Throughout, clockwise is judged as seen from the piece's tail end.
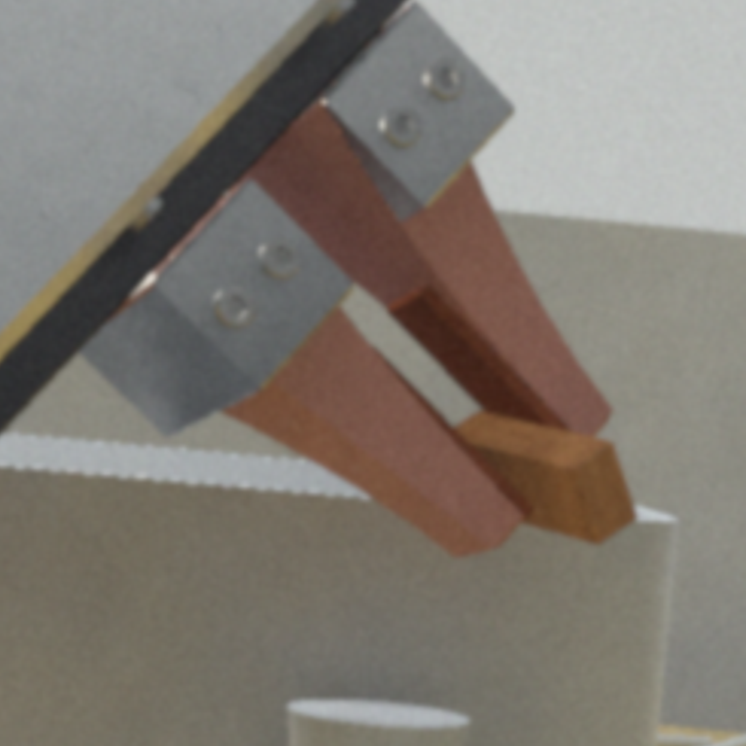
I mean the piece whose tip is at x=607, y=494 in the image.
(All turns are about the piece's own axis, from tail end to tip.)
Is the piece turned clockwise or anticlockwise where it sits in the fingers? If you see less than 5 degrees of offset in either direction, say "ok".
Anticlockwise
